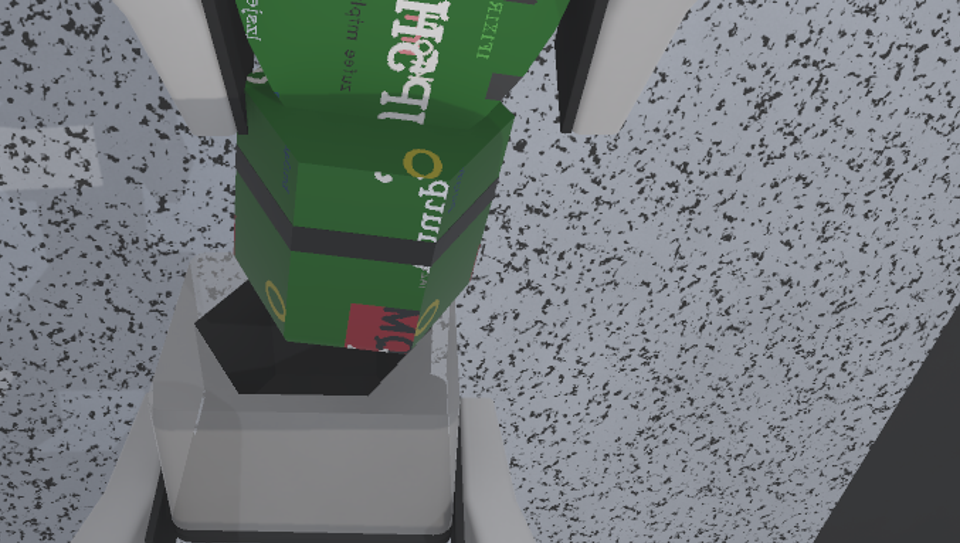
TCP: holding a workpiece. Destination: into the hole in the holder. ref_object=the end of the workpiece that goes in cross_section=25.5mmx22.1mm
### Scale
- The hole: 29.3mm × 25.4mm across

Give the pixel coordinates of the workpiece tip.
(351, 276)

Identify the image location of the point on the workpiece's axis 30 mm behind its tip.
(389, 21)

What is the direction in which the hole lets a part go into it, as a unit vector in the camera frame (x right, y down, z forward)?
[0.01, 0.77, 0.63]

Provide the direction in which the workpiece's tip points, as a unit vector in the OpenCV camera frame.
[-0.13, 0.68, 0.72]

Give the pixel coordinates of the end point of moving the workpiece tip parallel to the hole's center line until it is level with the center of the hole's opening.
(354, 368)

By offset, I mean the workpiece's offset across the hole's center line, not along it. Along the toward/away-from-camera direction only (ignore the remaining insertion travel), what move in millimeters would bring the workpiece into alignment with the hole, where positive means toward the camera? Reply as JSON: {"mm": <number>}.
{"mm": -8.4}

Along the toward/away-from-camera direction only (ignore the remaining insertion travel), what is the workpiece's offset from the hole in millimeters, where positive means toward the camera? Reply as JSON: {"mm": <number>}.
{"mm": 8.4}

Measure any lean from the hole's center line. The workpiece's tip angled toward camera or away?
away

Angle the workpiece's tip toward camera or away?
toward

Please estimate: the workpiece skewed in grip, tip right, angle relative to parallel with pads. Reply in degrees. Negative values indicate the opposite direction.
-8
